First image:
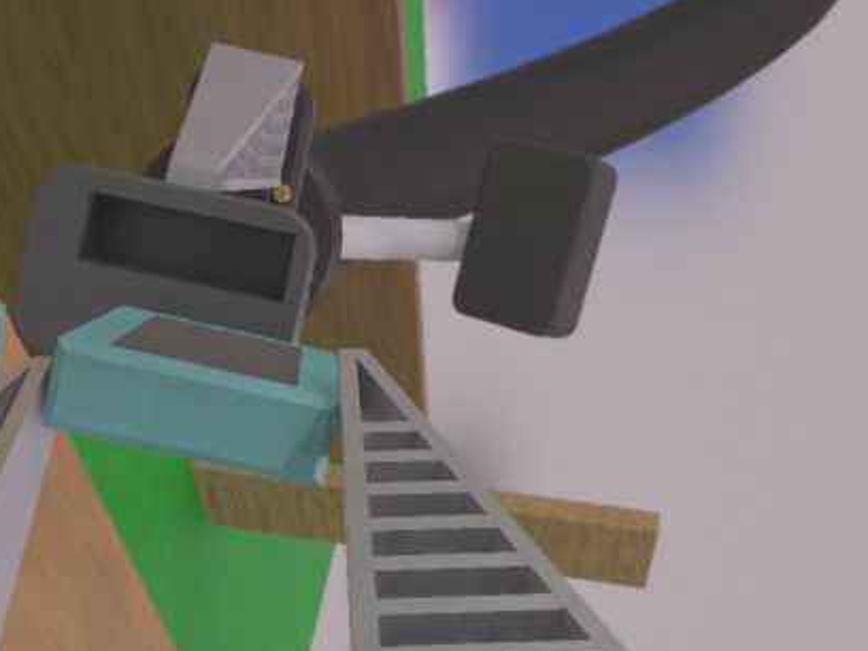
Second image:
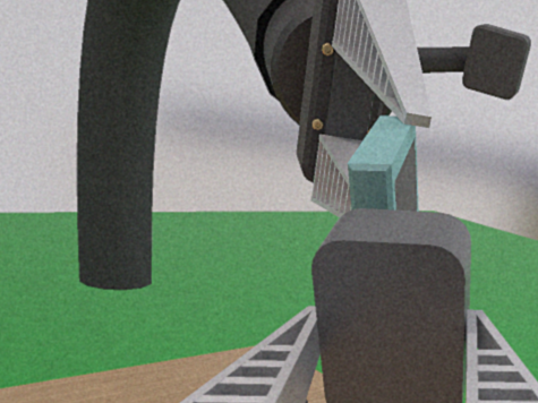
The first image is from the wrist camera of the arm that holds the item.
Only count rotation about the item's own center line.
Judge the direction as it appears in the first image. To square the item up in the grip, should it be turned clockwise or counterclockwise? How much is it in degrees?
counterclockwise, 14 degrees

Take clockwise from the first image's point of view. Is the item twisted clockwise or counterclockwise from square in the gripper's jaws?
clockwise

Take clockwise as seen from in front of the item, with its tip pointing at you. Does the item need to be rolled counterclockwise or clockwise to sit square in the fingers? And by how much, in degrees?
clockwise, 14 degrees

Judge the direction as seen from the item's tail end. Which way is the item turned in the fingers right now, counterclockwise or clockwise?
clockwise
